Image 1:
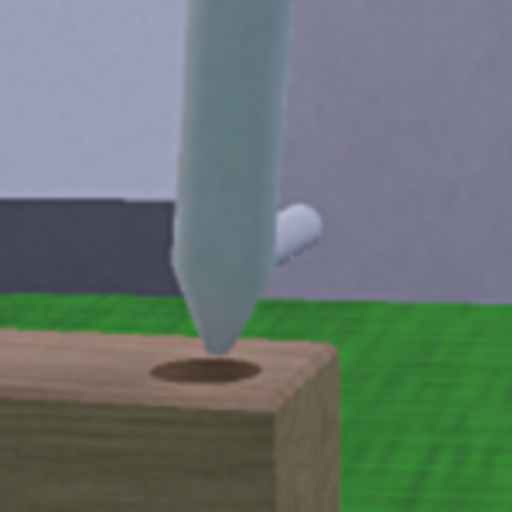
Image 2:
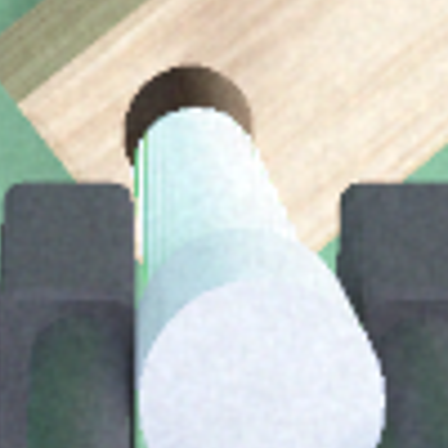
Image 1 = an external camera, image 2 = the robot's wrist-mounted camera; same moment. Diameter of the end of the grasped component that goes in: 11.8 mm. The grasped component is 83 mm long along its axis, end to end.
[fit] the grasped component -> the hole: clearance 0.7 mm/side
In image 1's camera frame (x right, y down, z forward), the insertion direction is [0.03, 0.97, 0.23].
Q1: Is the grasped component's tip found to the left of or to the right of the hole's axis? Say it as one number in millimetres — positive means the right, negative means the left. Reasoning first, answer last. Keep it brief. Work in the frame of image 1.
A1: Leading end at (217, 351), hole at (206, 371)
Gap along the axis ≈ 2.2 mm
Pushed straight in, it lands at (218, 369)
Its miss has a component of 12.1 px to the right
Scale that way ≈ 8.52 px/mm
Offset = 12.1 / 8.52 = 1.4 mm
So: 1.4

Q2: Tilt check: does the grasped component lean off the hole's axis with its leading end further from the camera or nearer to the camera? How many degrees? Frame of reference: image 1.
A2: Further, 8°

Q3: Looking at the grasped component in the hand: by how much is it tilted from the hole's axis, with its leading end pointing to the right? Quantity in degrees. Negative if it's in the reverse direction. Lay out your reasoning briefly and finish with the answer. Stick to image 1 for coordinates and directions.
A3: Leading end at (217, 351)
30 mm back along its center line: (233, 101)
If it were straight, that would be at (211, 95)
The difference has a component of 21.7 px to the right
At about 8.85 px/mm, that's 21.7 / 8.85 = 2.5 mm
Its rear end leans asin(2.5 / 30) = 5° that way, so its leading end points to the left
So: -5
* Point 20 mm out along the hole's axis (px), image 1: (201, 202)
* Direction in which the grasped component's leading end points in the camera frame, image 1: [-0.05, 0.93, 0.36]
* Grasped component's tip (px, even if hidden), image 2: (190, 151)
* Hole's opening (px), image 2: (188, 132)
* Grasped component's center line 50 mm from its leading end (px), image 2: (224, 269)
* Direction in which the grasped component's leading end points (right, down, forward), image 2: [0.00, 0.01, 1.00]
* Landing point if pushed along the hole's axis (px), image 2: (186, 148)

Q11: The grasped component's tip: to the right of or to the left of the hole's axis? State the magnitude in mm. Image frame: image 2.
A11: Left, 0.3 mm

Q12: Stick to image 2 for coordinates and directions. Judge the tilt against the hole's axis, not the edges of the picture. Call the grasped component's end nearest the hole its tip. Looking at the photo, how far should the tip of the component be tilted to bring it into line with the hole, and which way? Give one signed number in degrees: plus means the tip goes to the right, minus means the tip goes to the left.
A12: -9°

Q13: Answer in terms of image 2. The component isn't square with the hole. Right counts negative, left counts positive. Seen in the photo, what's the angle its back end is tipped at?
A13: 9°
